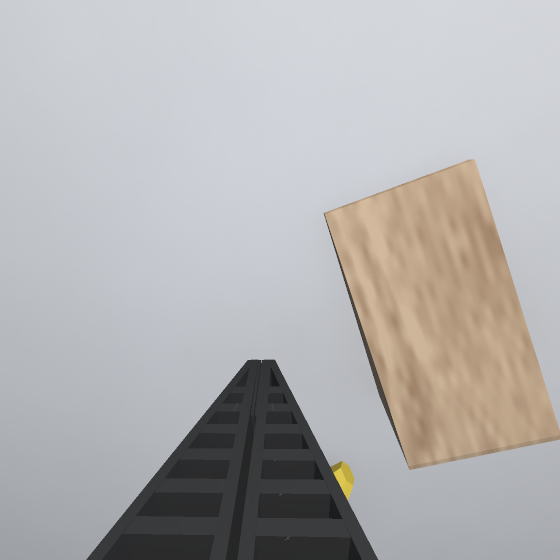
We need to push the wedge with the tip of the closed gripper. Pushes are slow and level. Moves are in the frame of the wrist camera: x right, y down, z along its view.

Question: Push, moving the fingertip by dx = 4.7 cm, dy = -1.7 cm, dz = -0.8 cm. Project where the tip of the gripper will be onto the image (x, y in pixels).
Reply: (401, 334)

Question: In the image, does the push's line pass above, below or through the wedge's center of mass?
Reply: Above it

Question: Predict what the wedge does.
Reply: It slides, and turns clockwise by about 15° (seen from above).

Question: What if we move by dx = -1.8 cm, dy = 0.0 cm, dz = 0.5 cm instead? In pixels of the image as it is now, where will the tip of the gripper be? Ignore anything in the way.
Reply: (216, 370)

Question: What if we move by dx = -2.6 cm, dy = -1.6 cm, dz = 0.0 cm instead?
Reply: (190, 332)

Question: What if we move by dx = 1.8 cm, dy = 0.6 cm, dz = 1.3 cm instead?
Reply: (308, 379)

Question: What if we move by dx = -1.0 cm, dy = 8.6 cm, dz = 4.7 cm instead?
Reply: (248, 503)

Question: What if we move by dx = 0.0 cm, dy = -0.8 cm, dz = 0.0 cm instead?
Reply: (262, 353)

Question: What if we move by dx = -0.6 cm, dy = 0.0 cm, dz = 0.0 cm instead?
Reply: (245, 375)
